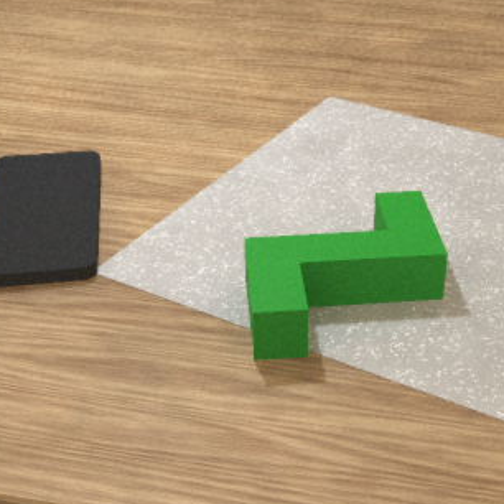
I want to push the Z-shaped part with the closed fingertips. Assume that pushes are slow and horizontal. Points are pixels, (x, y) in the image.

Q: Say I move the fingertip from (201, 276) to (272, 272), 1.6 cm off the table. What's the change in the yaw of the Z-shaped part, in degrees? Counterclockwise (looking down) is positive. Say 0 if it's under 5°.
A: 0
